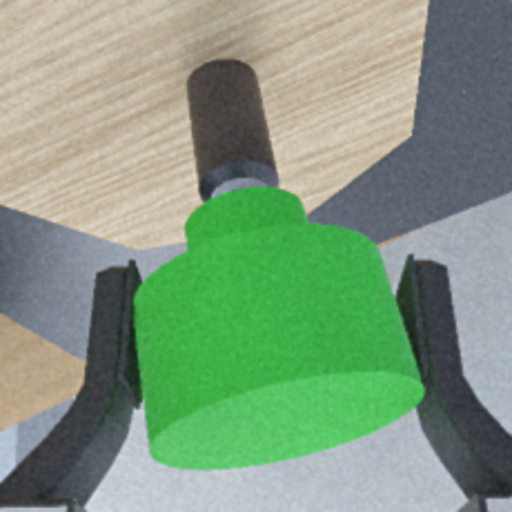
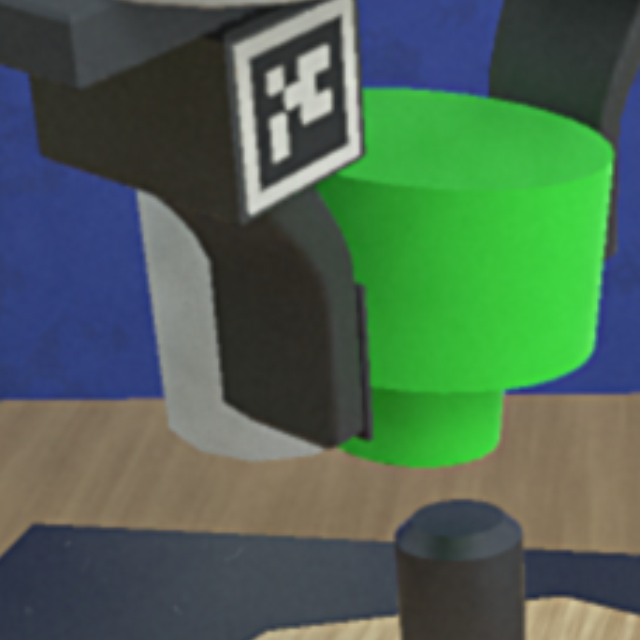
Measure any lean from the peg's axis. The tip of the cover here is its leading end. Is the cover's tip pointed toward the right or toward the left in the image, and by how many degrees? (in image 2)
Toward the left, 6.5°

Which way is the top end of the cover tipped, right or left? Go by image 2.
It's tipped right.

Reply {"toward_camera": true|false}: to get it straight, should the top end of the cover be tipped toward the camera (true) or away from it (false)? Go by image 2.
{"toward_camera": false}

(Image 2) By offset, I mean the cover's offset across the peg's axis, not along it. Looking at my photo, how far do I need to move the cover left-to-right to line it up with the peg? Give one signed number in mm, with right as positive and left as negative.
+5 mm

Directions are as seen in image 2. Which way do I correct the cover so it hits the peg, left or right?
right

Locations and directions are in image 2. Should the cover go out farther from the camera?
No

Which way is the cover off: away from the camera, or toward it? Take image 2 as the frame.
away

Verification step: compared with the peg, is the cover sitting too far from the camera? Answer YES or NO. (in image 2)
YES
